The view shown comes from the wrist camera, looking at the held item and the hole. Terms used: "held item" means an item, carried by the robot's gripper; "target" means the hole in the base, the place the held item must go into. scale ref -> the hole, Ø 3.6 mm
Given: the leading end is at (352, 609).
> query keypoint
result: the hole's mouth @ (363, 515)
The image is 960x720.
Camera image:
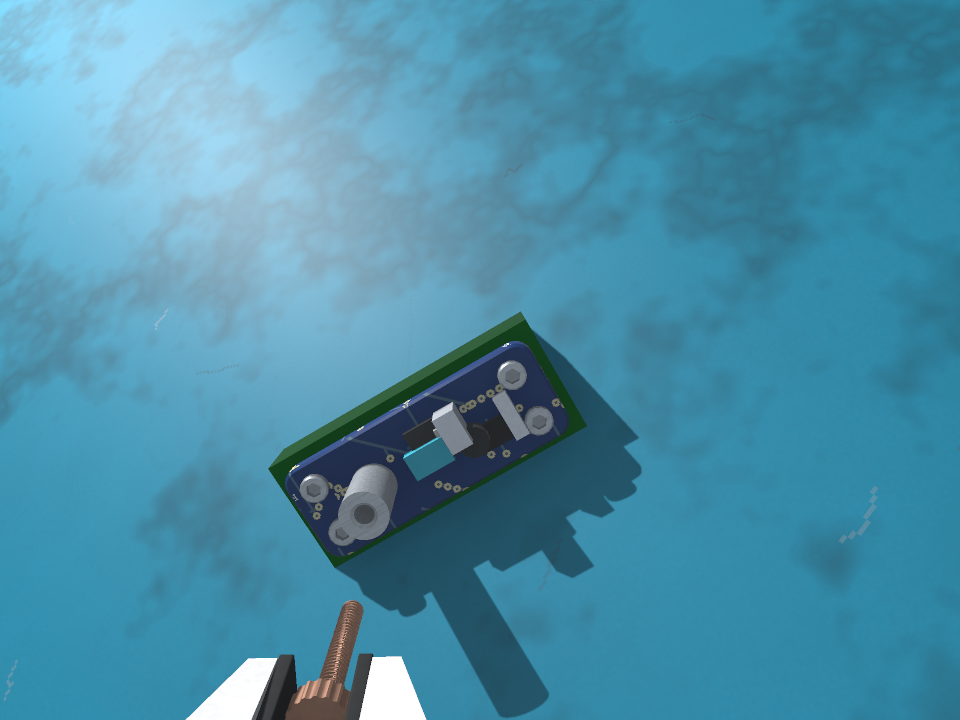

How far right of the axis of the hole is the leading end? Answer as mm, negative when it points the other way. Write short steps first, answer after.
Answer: Leading end at (352, 609), hole at (363, 515)
Gap along the axis ≈ 32.5 mm
Pushed straight in, it lands at (380, 514)
Its miss has a component of 15.6 px right
Scale that way ≈ 5.67 px/mm
Offset = 15.6 / 5.67 = 2.8 mm
=> 2.8
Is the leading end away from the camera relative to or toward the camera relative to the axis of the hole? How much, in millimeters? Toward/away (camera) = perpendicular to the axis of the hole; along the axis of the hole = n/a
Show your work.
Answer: Leading end at (352, 609), hole at (363, 515)
Gap along the axis ≈ 32.5 mm
Pushed straight in, it lands at (380, 514)
Its miss has a component of 6.1 px toward the camera
Scale that way ≈ 5.34 px/mm
Offset = 6.1 / 5.34 = 1.1 mm
=> toward, 1.1 mm
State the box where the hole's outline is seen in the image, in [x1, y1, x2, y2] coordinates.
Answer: [353, 506, 374, 525]
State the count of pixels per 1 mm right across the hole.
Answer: 5.7
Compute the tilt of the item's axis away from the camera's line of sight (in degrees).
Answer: 30 degrees
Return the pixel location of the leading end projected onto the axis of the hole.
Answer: (330, 611)
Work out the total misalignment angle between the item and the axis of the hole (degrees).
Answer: 0 degrees
